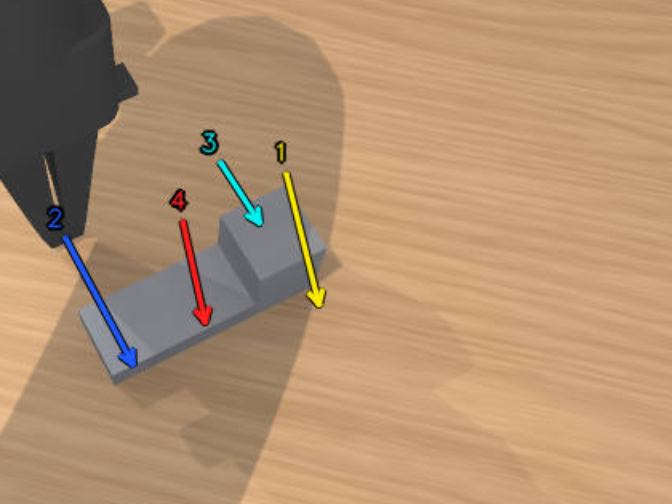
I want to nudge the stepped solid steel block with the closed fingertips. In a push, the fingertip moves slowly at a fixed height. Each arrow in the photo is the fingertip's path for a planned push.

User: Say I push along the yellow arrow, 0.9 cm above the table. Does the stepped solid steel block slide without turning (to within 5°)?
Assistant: No.
